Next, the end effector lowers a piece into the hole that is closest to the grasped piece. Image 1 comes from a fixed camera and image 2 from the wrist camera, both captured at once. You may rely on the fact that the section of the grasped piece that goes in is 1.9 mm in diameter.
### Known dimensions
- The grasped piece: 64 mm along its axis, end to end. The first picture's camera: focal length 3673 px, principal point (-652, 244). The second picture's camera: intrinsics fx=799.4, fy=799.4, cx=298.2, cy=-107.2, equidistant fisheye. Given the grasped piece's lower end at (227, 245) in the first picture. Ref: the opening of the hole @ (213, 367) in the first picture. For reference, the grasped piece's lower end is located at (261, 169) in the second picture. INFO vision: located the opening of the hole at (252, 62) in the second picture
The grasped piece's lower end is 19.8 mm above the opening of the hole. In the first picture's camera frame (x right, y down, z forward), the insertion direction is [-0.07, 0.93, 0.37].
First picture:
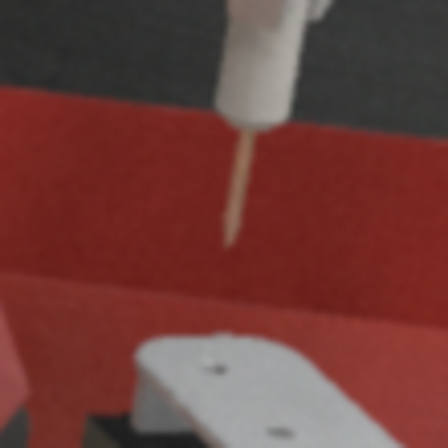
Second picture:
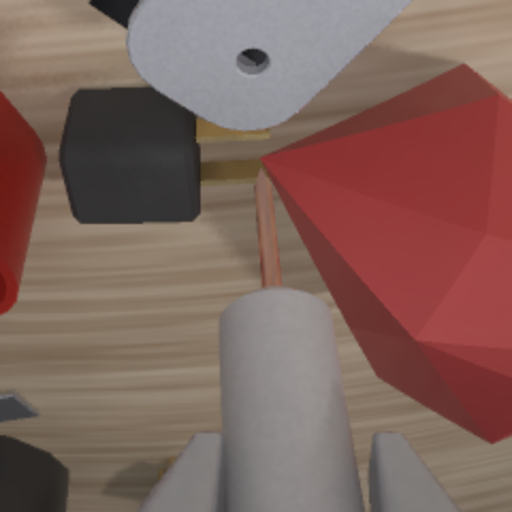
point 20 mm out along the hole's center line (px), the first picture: (234, 246)
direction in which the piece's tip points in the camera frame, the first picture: [-0.07, 0.93, 0.37]
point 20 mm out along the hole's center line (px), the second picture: (261, 164)
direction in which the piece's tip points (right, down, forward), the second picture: [-0.09, -0.38, 0.92]
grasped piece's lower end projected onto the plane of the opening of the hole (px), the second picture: (252, 68)
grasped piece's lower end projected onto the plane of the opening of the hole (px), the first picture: (207, 365)
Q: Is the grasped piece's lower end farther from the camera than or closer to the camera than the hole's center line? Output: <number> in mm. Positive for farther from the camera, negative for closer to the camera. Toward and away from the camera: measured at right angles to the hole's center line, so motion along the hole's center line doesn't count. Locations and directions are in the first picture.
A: 0.4
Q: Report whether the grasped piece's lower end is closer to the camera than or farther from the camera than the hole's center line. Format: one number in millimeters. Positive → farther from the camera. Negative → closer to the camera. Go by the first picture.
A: 0.4
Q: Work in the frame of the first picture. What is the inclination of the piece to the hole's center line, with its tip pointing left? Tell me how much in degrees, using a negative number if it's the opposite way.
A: 0
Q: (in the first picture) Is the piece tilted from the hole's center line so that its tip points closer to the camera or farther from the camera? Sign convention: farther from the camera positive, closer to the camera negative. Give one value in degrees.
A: 0
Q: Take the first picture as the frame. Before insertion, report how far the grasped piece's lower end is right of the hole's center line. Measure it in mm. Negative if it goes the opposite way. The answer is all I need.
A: -0.9
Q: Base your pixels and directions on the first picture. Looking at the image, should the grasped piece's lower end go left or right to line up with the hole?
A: right
